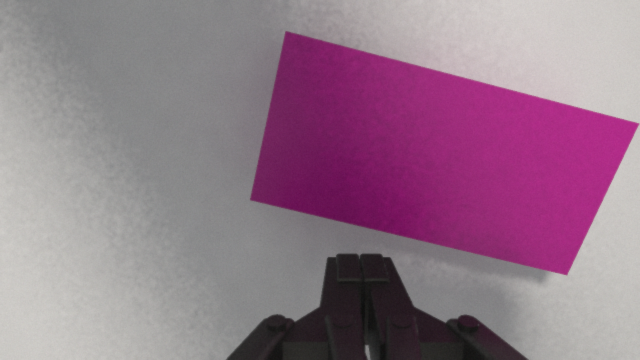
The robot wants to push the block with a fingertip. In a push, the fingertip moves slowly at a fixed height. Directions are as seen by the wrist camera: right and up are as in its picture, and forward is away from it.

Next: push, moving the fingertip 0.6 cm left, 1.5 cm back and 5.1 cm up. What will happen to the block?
It slides, and turns clockwise by about 40° (seen from above).
